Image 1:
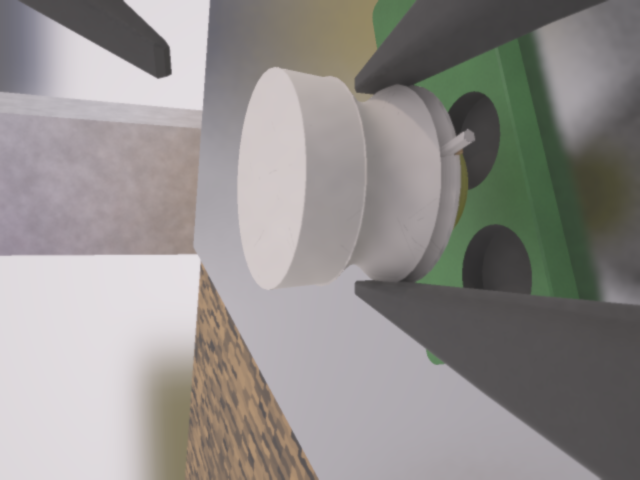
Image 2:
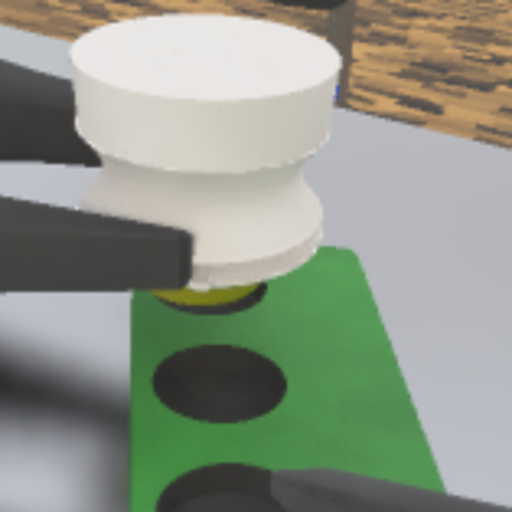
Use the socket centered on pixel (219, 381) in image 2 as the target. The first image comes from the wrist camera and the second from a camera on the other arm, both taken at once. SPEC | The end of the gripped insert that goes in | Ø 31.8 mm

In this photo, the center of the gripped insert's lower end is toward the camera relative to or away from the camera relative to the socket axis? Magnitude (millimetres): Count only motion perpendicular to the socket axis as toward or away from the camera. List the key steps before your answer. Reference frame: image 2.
Image 2: leading end at (199, 273), socket at (219, 381)
Image 1: leading end at (436, 188), socket at (467, 141)
Let g be the gap along the axis, d the offset away from image 2's camera, and s the offset to the right in image 2
s ≈ -5.9 mm
In image 2 it looks 26.0 mm out along the axis: 0.82 g + 0.58 d + 0.01 s = 26.0
In image 1 it looks 14.6 mm across the axis (down is positive): 0.91 d + 0.42 s = 14.6
Solving: g = 18.5 mm, d = 18.8 mm
Final answer: away, 18.8 mm
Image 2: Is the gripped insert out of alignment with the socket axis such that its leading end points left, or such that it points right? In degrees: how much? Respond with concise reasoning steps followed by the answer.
Leading end at (199, 273)
50 mm back along its center line: (205, 70)
If it were straight, that would be at (205, 70)
The difference has a component of 0.0 px right
At about 4.61 px/mm, that's 0.0 / 4.61 = 0.0 mm
Its tail end leans asin(0.0 / 50) = 0° that way
Final answer: 0°
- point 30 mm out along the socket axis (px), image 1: (387, 134)
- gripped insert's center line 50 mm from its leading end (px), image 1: (279, 181)
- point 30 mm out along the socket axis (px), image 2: (224, 271)
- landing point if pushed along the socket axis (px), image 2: (197, 337)
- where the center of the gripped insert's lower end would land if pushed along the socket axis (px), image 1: (486, 190)
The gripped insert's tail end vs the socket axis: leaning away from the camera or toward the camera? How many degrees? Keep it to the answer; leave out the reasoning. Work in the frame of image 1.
0°
